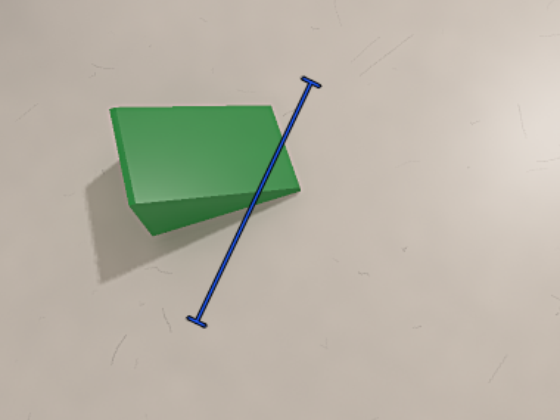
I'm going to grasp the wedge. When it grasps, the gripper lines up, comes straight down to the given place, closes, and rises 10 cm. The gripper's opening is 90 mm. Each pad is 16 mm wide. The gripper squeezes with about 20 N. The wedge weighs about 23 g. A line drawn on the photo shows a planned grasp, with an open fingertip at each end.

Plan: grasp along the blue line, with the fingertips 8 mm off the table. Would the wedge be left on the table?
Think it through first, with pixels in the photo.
Open fingertips: [196, 321] and [311, 82]
Way in: clear.
The fingers overlap it by 6 mm from their tips.
They meet a corner or a slope.
That's too steep for friction to hold.
Answer: Yes.
